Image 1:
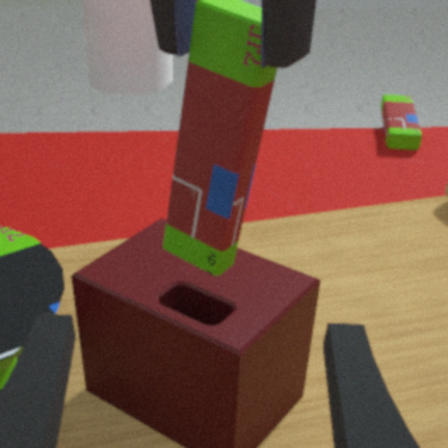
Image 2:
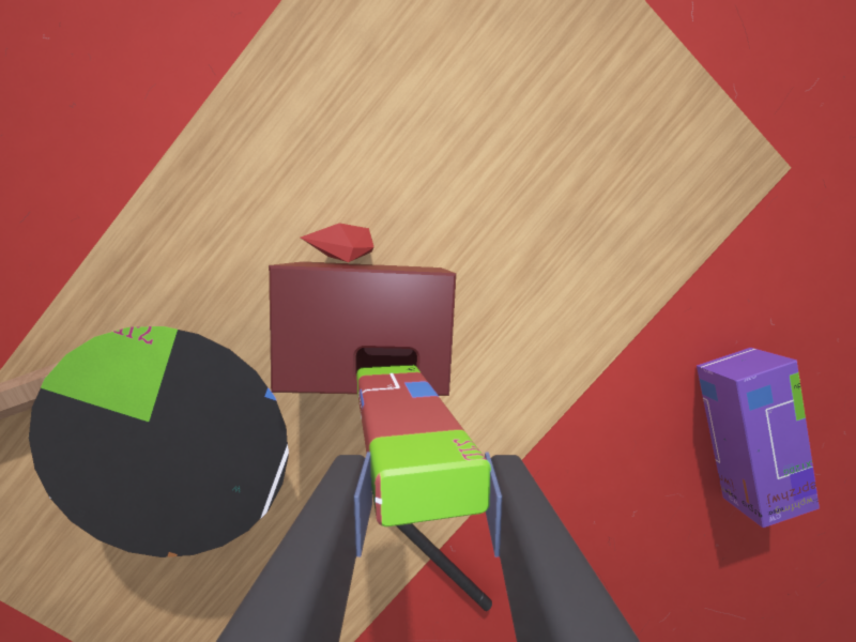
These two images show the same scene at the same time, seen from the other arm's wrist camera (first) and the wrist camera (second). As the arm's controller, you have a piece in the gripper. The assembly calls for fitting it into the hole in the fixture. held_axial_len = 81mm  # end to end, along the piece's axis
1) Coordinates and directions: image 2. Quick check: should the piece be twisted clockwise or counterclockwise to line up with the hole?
clockwise
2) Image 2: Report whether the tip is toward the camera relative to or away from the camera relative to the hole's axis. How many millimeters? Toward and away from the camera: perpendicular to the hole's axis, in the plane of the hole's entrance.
Away, 0.5 mm
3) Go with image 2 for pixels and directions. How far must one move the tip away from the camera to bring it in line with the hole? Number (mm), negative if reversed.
-0.5
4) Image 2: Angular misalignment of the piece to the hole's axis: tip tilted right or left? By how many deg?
Left, 8.0°
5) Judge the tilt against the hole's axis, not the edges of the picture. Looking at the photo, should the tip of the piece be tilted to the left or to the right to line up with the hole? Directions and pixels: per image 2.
To the right.
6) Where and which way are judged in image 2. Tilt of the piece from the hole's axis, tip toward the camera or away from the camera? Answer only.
Away
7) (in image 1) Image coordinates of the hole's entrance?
(195, 302)
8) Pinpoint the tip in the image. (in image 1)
(197, 256)
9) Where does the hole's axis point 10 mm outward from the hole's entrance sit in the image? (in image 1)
(195, 279)
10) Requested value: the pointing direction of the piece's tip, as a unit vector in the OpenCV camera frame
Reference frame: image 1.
[-0.13, 0.73, 0.67]
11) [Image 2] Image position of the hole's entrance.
(386, 365)
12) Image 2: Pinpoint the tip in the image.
(387, 381)
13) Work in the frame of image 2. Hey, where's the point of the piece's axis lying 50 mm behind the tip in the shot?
(409, 432)
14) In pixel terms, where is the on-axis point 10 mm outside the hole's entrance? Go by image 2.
(385, 372)
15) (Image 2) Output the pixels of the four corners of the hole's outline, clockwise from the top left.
(355, 347), (417, 349), (416, 382), (355, 381)
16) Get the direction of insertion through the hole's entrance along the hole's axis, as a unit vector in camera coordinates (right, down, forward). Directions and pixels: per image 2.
[-0.07, -0.17, 0.98]
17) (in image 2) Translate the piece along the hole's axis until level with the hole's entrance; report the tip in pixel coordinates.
(389, 366)
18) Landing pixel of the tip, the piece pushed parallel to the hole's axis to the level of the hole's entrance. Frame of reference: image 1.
(197, 304)
